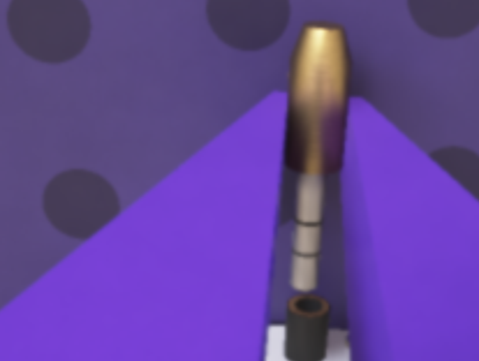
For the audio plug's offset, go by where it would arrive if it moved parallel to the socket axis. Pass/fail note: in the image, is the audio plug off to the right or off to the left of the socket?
Off to the left
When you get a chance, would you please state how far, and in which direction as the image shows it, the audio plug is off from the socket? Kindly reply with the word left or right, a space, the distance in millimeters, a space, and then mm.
left 1.5 mm
